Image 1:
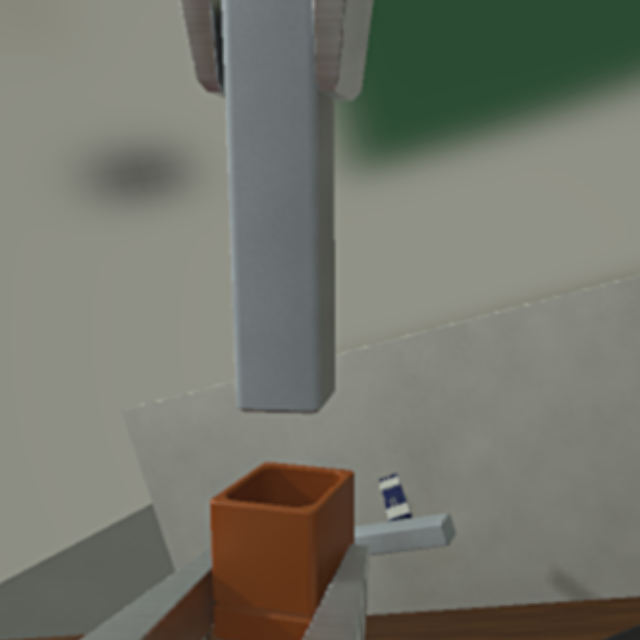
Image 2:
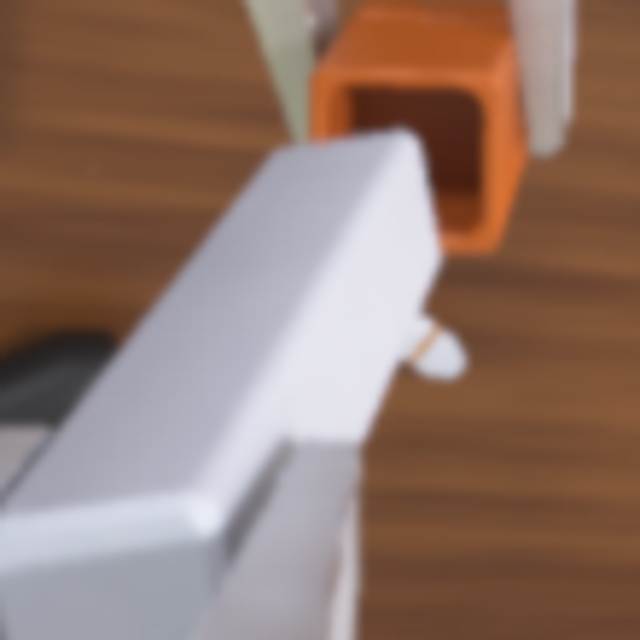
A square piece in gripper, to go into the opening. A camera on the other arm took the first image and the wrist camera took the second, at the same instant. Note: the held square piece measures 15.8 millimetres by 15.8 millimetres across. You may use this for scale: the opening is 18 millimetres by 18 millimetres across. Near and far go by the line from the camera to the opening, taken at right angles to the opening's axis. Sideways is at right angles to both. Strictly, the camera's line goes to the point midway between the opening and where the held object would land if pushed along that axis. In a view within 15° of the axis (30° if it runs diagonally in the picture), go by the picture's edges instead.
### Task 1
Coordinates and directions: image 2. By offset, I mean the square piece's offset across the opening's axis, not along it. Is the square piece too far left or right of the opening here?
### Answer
left
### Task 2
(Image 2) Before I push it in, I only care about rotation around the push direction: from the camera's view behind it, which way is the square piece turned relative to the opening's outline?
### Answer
Counterclockwise
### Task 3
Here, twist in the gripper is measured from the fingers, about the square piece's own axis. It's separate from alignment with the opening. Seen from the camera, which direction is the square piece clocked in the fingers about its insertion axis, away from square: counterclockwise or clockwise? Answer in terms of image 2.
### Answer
counterclockwise
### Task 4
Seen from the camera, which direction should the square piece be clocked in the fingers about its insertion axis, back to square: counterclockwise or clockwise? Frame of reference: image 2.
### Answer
clockwise
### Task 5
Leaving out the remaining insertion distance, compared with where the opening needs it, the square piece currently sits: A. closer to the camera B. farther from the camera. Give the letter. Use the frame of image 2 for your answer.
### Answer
A
